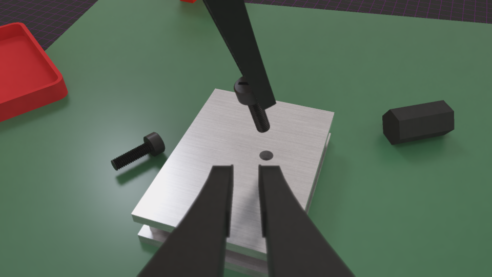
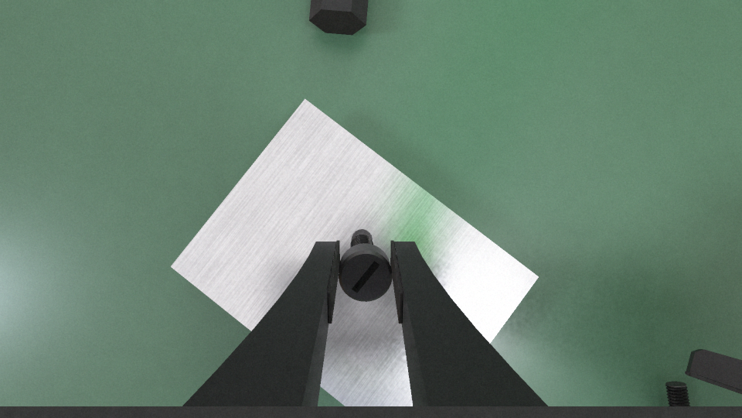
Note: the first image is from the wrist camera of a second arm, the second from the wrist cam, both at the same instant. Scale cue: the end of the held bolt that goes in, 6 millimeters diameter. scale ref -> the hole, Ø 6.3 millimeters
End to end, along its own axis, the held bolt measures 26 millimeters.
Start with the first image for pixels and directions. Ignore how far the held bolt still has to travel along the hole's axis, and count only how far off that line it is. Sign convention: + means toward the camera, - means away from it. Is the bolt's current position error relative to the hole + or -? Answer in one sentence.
The error is +.
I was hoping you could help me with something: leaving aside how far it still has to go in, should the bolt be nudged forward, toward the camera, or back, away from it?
back
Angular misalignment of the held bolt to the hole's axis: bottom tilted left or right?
Right
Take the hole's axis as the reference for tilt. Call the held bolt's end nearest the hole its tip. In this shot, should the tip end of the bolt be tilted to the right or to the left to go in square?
It should be tilted to the left.
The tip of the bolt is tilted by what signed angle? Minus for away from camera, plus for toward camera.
-8.2°
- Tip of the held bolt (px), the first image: (263, 127)
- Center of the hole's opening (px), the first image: (266, 155)
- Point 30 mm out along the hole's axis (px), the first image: (268, 102)
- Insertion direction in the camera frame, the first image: [0.01, 0.74, 0.68]
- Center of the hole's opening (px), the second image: (361, 239)
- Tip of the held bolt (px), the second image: (361, 244)
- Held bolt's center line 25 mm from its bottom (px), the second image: (365, 275)
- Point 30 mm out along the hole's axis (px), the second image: (361, 236)
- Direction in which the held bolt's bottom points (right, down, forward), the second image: [-0.04, -0.20, 0.98]
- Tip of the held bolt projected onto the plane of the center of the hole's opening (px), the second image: (362, 245)
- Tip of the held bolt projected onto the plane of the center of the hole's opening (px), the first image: (262, 156)
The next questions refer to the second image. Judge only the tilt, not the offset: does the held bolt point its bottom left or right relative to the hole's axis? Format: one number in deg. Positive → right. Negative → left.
-2.2
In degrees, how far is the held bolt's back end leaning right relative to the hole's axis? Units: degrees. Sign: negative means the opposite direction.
2.2
